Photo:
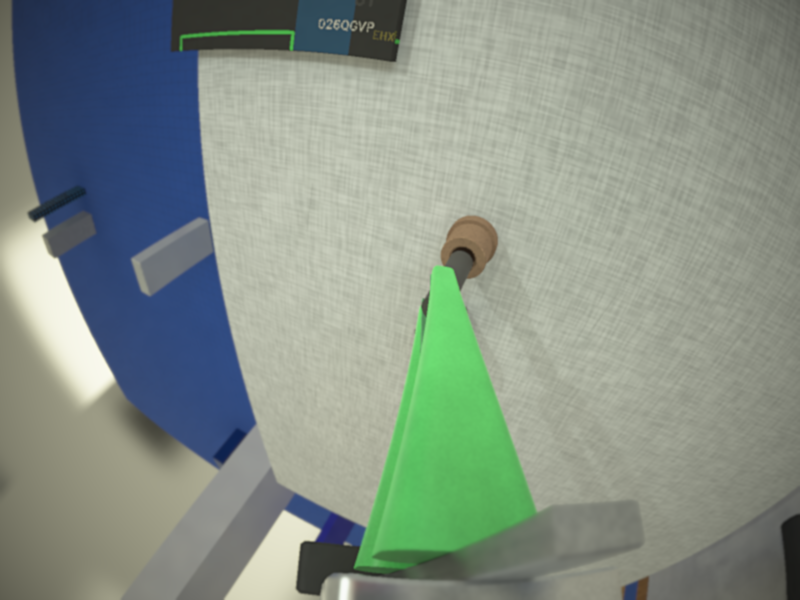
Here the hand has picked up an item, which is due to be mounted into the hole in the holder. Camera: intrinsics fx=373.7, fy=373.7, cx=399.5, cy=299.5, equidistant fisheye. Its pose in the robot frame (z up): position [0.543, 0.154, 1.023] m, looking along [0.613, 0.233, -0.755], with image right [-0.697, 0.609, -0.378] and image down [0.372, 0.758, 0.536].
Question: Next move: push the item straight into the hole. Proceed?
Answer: Yes. It's lined up and straight, so guide it straight in.
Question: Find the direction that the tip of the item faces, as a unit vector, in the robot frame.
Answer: [0.00, 0.00, -1.00]
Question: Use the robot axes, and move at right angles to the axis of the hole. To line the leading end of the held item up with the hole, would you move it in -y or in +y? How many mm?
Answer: +y, 0.1 mm
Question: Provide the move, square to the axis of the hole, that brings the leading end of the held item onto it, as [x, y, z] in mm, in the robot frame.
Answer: [0.0, 0.1, 0.0]
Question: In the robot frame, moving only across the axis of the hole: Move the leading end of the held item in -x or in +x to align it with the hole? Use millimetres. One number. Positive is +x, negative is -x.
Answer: 0.0
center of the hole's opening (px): [462, 259]
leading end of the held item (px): [460, 262]
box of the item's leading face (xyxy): [449, 251, 472, 272]
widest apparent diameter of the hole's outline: 25 px
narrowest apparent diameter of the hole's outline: 22 px
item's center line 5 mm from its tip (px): [458, 267]
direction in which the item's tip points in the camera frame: [0.38, -0.54, 0.75]
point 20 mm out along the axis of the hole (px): [451, 279]
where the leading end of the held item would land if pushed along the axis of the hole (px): [462, 258]
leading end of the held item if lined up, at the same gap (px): [461, 262]
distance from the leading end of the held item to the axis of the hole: 0.1 mm
